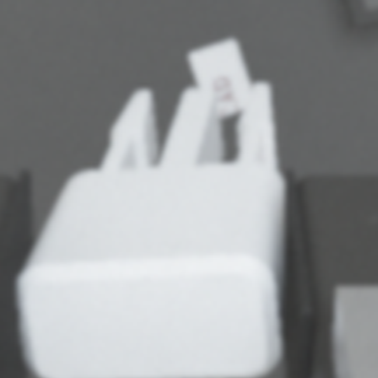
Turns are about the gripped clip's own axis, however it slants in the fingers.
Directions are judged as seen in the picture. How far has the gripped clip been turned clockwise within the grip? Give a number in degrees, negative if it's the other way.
-6
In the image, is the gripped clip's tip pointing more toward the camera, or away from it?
away
